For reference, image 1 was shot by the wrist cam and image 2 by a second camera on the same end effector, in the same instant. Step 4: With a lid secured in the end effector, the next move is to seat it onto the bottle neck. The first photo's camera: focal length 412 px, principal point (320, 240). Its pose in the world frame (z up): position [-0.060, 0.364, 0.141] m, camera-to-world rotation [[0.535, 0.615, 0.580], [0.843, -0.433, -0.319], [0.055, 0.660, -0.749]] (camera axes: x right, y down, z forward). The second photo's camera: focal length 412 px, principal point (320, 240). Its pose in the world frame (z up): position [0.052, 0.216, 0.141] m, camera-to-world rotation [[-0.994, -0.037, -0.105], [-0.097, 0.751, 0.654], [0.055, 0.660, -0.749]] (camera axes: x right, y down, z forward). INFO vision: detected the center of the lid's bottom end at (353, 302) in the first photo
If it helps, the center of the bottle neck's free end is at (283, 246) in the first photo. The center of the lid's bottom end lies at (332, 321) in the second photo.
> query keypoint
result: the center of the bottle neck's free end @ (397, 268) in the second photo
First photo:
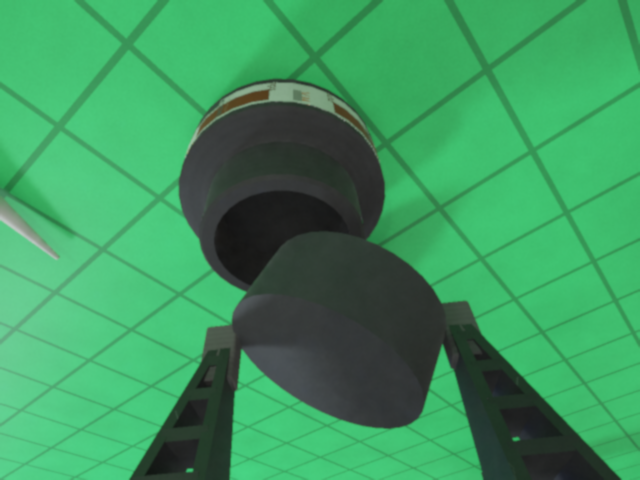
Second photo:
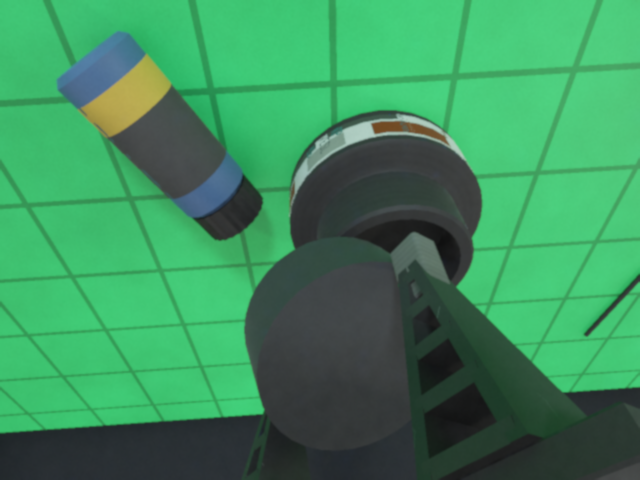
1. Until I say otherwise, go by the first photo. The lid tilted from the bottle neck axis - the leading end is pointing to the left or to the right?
Right
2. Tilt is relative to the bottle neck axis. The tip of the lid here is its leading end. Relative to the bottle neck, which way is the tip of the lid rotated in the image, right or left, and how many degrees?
Right, 28 degrees
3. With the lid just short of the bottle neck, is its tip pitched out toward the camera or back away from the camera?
Out toward the camera
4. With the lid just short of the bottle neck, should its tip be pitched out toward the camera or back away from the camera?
Back away from the camera
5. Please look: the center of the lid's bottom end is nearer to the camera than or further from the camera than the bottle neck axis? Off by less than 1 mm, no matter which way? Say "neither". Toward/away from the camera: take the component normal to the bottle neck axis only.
Further
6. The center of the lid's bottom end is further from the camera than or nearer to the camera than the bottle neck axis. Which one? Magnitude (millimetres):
13.4 mm further
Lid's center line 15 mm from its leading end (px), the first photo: (334, 340)
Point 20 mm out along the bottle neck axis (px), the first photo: (282, 294)
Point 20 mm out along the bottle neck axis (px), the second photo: (410, 315)
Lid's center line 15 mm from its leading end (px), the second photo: (348, 344)
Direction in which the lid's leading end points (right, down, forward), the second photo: [-0.30, -0.27, 0.92]
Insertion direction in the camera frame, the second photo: [-0.05, -0.66, 0.75]
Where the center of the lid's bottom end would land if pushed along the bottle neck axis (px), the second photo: (329, 289)
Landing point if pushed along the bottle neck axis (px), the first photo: (348, 271)
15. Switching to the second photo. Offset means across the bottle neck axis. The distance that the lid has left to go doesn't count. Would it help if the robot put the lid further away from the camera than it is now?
No
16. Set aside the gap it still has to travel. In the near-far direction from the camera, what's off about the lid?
It's too far from the camera.
